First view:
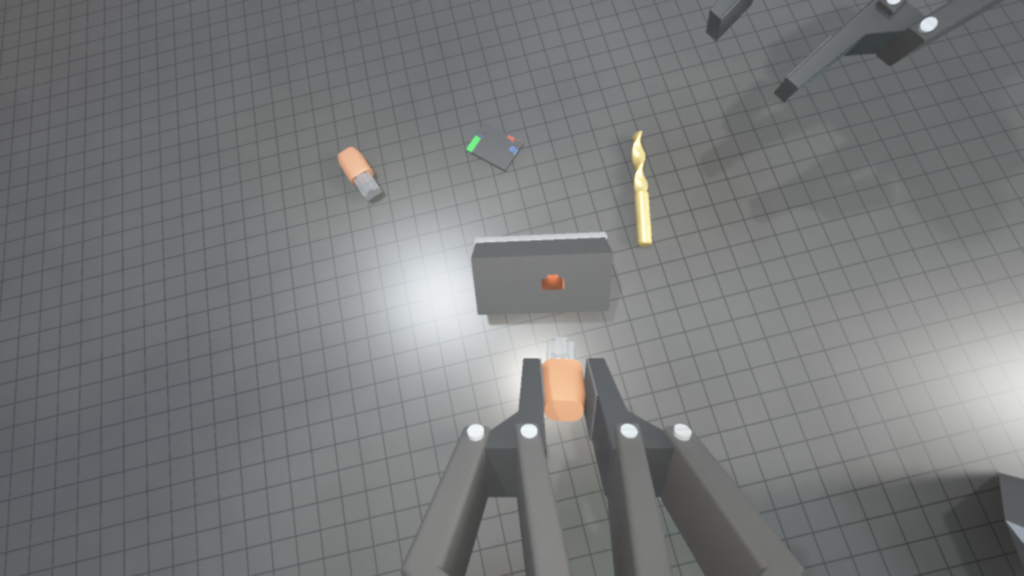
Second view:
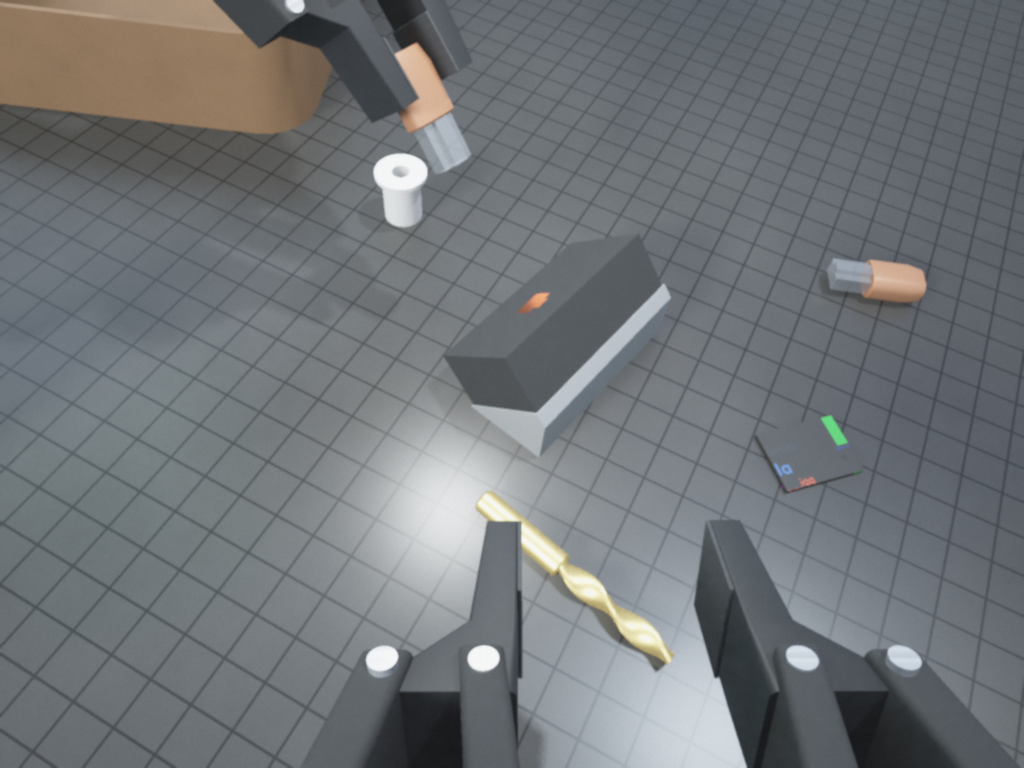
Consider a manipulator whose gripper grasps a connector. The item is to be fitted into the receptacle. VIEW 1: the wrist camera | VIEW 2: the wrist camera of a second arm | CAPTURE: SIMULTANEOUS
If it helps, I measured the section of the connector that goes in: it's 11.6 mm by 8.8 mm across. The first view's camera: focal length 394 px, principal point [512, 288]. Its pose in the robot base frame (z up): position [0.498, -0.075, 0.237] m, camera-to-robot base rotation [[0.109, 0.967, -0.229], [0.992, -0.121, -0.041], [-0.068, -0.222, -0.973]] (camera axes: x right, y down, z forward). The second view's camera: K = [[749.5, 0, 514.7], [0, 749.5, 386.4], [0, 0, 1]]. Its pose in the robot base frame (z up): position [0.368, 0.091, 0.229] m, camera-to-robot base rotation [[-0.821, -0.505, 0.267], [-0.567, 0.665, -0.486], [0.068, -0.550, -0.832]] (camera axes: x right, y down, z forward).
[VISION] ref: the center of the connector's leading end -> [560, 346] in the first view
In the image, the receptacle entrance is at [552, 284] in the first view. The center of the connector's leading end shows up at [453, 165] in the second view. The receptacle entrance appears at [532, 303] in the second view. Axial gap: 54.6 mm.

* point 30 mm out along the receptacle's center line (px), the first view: [556, 313]
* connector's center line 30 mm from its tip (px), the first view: [563, 396]
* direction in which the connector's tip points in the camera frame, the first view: [0.07, -0.48, 0.87]
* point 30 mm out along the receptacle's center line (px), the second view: [492, 229]
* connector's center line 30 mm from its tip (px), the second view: [408, 75]
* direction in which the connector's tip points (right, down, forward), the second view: [0.43, 0.81, 0.40]
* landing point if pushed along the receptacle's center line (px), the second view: [528, 303]
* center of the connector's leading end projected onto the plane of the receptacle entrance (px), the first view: [553, 286]
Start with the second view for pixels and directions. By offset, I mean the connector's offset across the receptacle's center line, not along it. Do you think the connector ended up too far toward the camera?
No
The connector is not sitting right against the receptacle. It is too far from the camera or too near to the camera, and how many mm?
Too far from the camera, by 1.2 mm.
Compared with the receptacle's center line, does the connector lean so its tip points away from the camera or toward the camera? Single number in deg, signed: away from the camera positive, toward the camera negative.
-1
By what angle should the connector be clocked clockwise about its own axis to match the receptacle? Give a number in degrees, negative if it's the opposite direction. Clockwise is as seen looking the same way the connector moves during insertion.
-3
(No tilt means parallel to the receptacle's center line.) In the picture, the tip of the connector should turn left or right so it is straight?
right
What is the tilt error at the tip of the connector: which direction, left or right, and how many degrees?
Left, 2°
